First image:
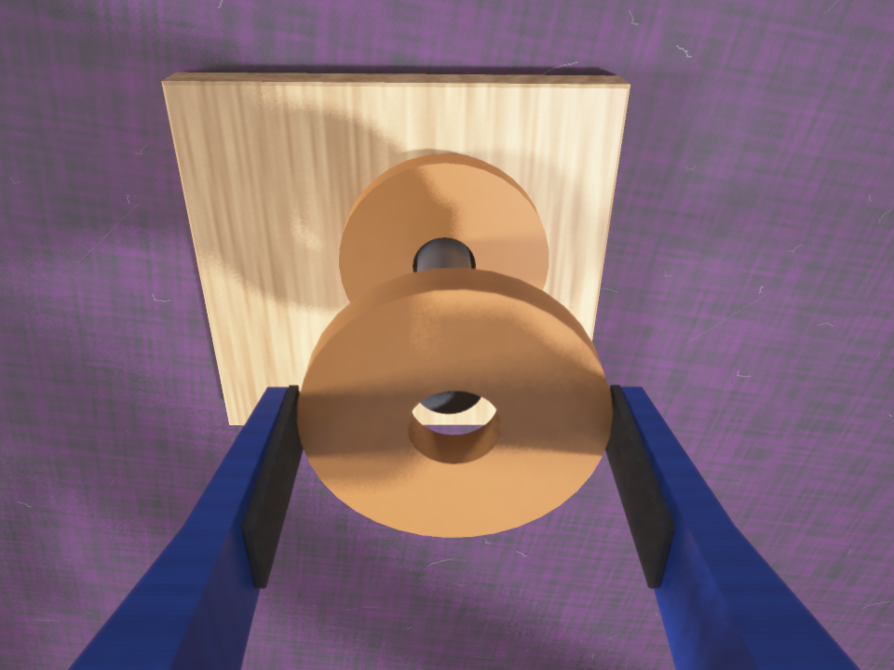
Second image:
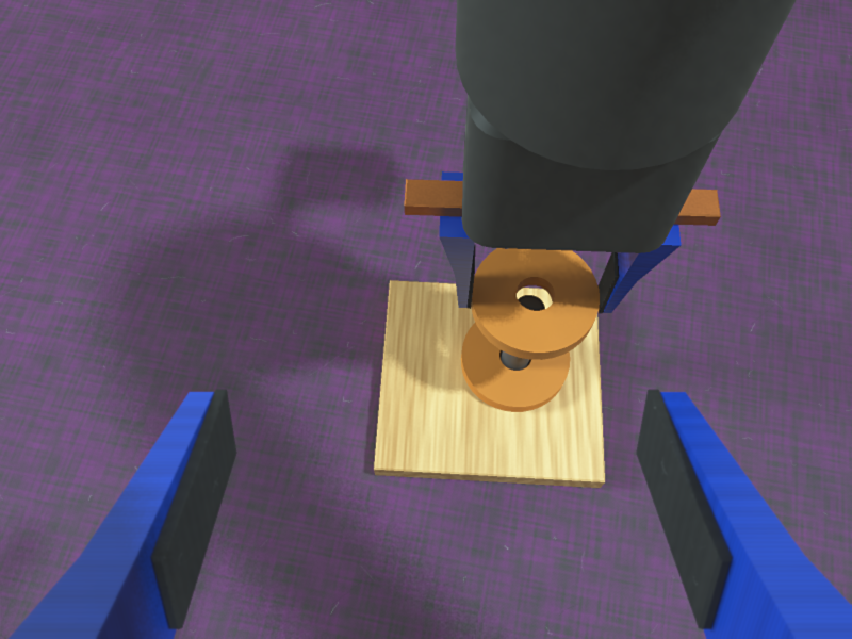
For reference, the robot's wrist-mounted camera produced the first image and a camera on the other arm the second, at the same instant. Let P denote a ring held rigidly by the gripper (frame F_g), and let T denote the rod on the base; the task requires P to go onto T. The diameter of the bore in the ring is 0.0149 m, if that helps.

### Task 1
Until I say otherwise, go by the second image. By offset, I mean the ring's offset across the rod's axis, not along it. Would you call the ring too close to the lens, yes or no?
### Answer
No
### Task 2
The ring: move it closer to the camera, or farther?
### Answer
Closer
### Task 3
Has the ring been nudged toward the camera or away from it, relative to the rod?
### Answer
Away from it
